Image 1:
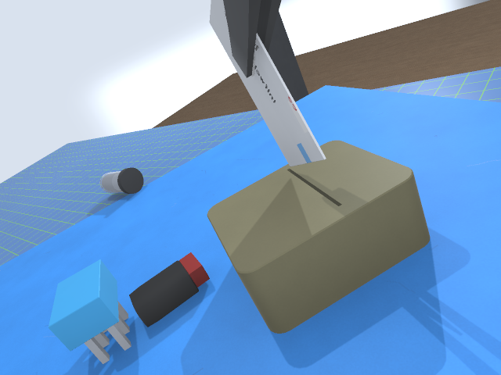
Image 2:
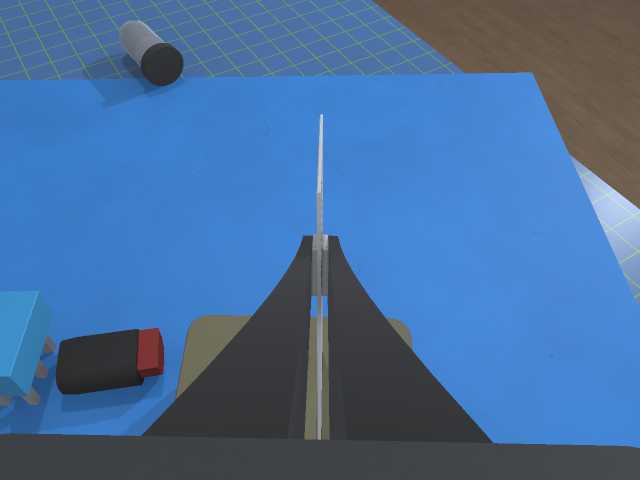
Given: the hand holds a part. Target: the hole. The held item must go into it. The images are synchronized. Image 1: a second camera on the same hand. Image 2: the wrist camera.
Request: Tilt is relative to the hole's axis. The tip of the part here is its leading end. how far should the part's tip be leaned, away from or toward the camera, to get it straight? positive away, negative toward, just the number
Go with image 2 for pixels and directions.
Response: +21.4°
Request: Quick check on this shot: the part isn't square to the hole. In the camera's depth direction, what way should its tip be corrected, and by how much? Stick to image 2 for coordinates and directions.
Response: Away from the camera, 21.4°
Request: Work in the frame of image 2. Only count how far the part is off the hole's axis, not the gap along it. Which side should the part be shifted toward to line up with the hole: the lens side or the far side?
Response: the far side
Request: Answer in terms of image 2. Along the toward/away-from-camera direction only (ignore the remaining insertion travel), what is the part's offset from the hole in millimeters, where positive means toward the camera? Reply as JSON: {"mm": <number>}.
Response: {"mm": 4.2}
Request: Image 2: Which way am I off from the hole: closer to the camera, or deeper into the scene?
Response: Closer to the camera.
